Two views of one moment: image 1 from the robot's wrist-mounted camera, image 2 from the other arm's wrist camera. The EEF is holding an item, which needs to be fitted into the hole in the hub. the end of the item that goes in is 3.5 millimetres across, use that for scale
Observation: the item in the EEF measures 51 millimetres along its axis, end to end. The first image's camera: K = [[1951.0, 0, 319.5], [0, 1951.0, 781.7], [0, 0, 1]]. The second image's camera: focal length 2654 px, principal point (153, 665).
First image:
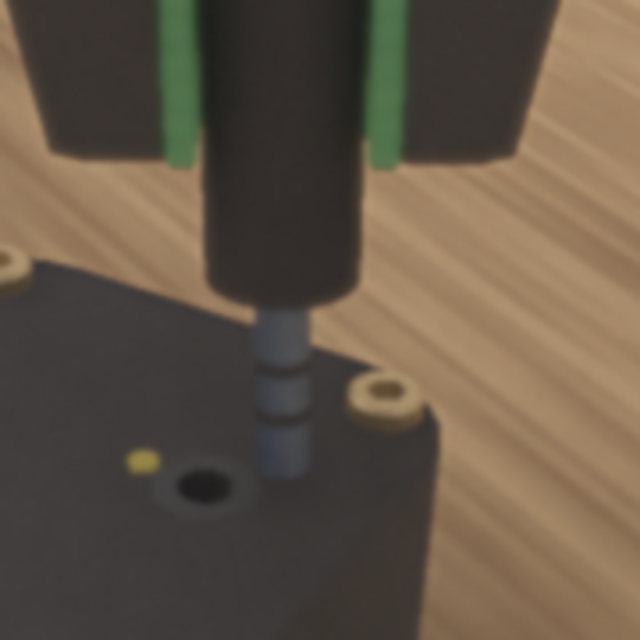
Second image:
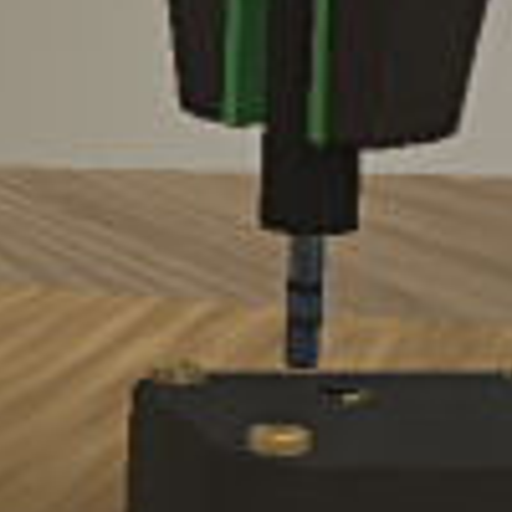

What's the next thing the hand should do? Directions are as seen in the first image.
Swing the item's top 2° to the right and 4° nearer to the camera, pivoting on its lower end. Shift the item 5 mm to the left. Then guide it straight in.
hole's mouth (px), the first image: (205, 487)
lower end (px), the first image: (282, 470)
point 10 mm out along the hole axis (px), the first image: (206, 357)
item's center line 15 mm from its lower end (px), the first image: (282, 259)
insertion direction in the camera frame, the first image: [-0.05, 0.71, 0.70]
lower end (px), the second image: (301, 366)
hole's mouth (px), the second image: (336, 391)
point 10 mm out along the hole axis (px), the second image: (344, 289)
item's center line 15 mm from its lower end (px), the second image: (308, 216)
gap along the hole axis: 2 mm
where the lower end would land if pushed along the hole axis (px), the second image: (300, 382)
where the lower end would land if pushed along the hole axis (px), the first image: (281, 491)
